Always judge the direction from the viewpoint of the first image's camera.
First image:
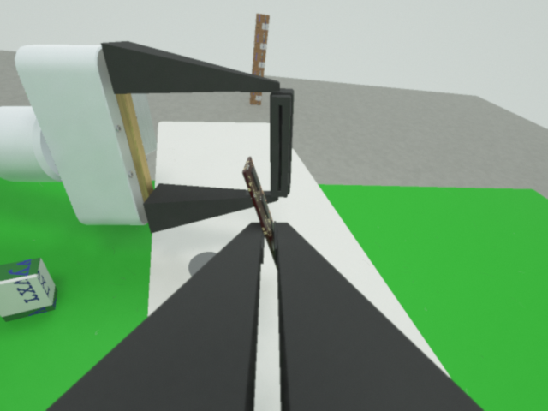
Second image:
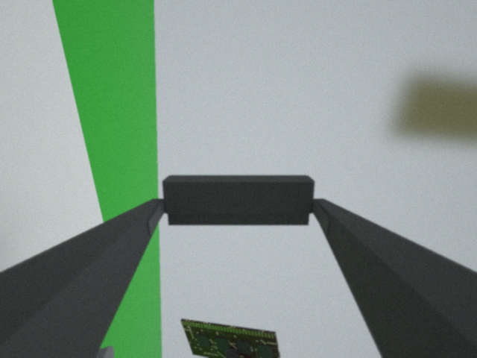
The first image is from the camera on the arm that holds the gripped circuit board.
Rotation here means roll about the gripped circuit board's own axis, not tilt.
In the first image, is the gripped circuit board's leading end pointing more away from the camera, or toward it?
away

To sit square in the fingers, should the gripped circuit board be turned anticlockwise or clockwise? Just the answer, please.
clockwise

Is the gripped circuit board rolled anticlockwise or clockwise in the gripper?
anticlockwise
